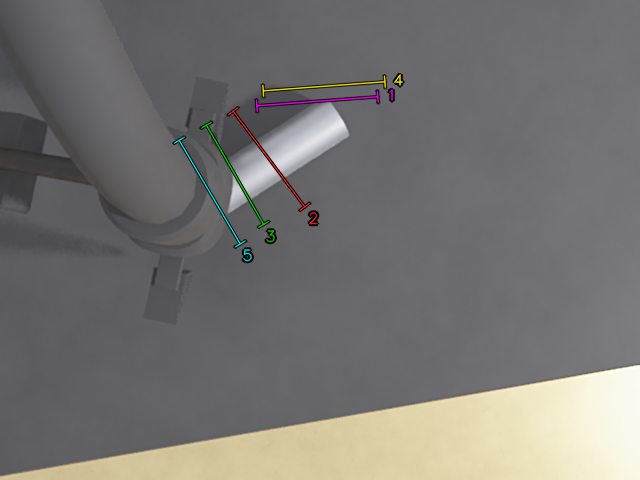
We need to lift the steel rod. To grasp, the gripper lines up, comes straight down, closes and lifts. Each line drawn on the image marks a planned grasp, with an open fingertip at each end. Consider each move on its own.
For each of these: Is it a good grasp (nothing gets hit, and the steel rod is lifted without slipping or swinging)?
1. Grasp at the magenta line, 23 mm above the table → No
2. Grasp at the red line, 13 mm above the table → Yes
